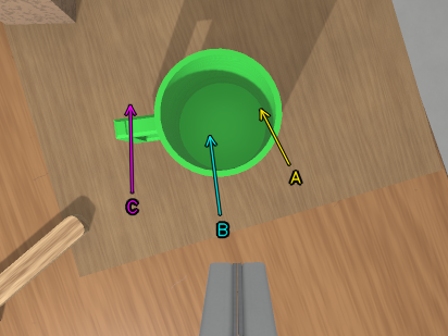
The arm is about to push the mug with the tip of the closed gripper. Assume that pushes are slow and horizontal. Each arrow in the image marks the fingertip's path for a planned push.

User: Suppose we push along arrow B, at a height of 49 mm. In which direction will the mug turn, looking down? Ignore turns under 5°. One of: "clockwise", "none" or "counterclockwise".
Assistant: none
